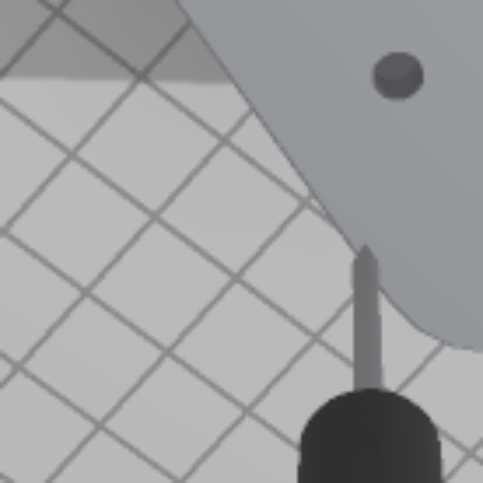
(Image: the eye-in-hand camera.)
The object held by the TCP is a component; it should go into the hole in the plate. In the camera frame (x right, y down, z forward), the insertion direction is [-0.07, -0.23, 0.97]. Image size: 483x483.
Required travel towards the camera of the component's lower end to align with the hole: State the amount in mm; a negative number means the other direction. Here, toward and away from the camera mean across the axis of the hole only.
-1.1

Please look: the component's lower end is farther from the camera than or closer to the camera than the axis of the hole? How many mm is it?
closer, 1.1 mm

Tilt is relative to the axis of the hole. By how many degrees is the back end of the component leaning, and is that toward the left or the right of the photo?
4°, toward the left.

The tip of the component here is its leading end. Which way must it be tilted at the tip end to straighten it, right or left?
left

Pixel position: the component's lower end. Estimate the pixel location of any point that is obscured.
(365, 245)

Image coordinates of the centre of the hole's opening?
(397, 76)

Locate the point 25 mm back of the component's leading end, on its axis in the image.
(369, 454)

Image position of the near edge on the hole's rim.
(393, 52)

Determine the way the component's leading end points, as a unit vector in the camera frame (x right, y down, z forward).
[0.00, -0.25, 0.97]

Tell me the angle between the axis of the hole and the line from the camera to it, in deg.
24°

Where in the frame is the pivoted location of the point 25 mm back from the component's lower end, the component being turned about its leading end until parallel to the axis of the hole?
(400, 449)

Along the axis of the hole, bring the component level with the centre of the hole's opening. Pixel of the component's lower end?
(335, 77)
